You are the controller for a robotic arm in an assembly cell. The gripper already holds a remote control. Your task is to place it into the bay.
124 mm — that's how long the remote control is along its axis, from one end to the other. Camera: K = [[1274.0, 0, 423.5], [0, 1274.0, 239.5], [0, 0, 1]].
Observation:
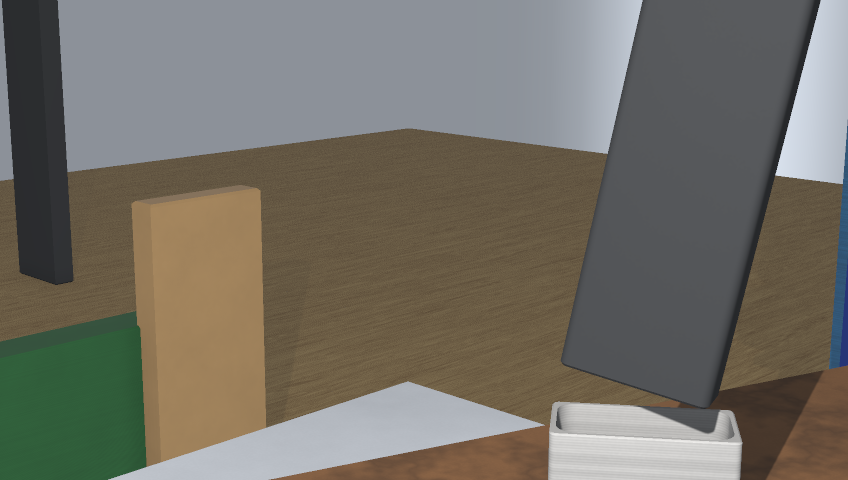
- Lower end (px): (638, 380)
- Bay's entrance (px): (643, 421)
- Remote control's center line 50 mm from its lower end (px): (689, 170)
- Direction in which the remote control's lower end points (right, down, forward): [-0.19, 0.96, 0.23]
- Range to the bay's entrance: 30.1 cm
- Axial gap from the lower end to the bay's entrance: 9 mm
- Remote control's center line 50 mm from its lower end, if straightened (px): (647, 165)
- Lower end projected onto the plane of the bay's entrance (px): (636, 418)
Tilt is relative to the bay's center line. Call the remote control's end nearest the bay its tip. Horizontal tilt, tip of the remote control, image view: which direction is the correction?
Right
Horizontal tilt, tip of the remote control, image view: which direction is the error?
Left
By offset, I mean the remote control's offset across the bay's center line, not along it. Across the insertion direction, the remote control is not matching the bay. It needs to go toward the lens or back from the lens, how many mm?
Toward the lens, 2 mm.
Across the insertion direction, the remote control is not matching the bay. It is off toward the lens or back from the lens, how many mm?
Back from the lens, 2 mm.
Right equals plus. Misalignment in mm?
-2 mm
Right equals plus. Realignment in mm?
2 mm
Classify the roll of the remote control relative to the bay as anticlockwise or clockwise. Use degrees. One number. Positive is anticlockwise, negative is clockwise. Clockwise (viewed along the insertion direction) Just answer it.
-16.0
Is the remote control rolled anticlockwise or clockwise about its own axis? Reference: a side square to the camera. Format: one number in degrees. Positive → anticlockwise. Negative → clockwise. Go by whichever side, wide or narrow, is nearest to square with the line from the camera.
-10.4
